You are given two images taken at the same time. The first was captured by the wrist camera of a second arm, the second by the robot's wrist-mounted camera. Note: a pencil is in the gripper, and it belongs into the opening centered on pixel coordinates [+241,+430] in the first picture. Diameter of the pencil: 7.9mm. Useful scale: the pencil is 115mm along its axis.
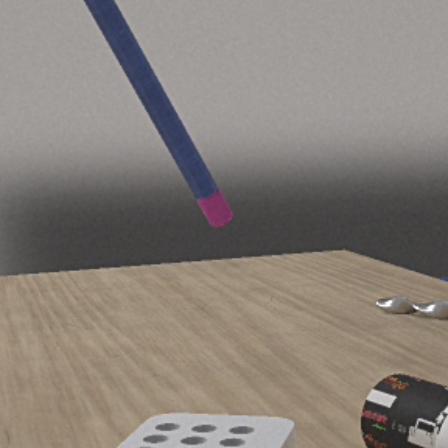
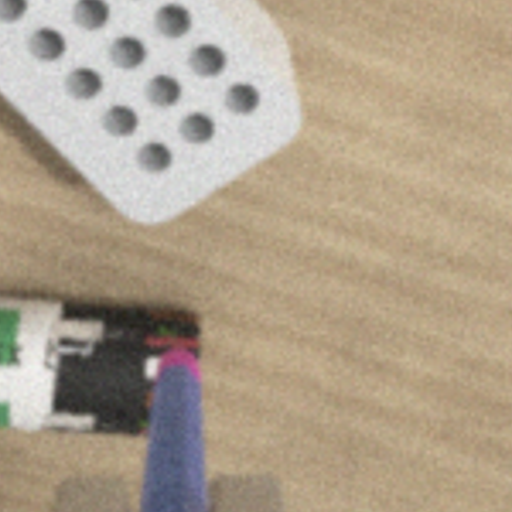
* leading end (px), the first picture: [222, 221]
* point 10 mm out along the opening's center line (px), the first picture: [240, 399]
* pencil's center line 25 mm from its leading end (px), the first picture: [186, 157]
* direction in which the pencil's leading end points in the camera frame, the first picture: [0.46, 0.80, 0.38]
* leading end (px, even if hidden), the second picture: [178, 371]
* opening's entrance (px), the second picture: [154, 157]
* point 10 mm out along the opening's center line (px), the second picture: [153, 183]
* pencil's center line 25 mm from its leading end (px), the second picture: [176, 407]
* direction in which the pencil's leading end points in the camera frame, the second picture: [-0.01, 0.10, 1.00]
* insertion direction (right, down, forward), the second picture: [-0.03, -0.44, 0.90]
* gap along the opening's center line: 67.4 mm
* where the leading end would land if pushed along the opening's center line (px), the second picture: [176, 156]
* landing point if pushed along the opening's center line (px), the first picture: [231, 426]
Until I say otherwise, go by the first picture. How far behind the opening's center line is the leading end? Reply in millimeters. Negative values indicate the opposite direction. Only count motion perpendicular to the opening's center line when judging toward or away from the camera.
3.9
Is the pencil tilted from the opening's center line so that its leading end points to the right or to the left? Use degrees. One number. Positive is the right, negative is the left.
24.1
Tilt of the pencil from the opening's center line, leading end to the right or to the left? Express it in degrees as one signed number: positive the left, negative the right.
-24.1
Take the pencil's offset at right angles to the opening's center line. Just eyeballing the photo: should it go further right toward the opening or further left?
It should go further right.
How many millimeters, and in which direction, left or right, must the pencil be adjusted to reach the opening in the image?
3.3 mm, right
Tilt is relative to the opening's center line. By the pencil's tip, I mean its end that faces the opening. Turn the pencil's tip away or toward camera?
toward
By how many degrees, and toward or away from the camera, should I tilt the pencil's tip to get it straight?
21.2 degrees, toward the camera.
